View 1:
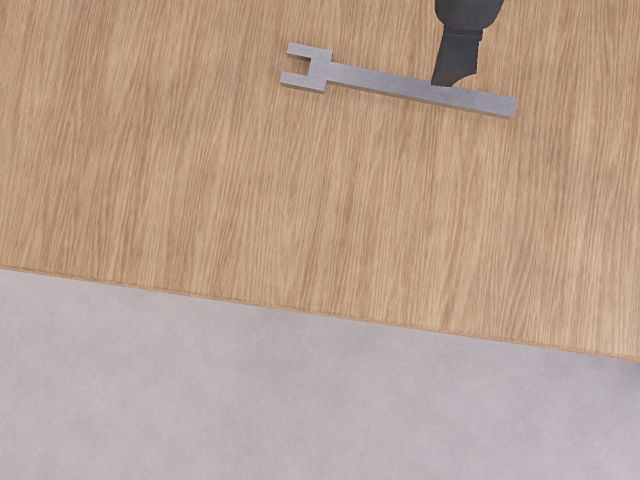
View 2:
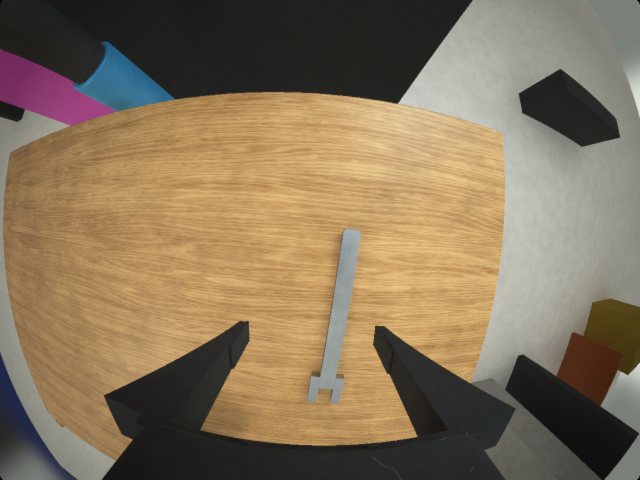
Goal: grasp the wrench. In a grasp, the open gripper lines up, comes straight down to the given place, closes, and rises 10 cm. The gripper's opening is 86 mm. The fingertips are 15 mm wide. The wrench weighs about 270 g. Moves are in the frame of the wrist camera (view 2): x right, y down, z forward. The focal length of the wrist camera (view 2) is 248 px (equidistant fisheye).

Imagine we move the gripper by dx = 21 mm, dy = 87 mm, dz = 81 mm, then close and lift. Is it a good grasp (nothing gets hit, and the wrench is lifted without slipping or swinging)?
Yes
